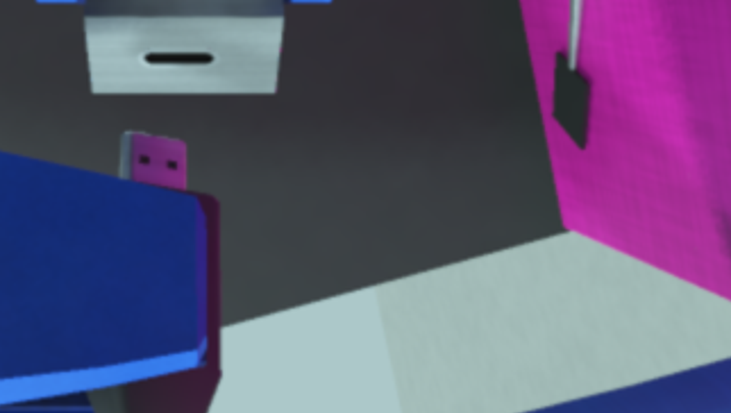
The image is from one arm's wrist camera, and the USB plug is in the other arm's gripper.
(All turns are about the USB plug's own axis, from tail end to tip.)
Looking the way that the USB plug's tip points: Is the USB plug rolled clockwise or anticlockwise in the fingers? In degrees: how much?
Clockwise, 30 deg

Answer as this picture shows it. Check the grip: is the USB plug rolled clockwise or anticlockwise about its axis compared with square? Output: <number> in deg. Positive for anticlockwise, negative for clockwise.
-30

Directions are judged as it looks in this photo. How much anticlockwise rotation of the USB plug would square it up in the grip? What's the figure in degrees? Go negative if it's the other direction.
30
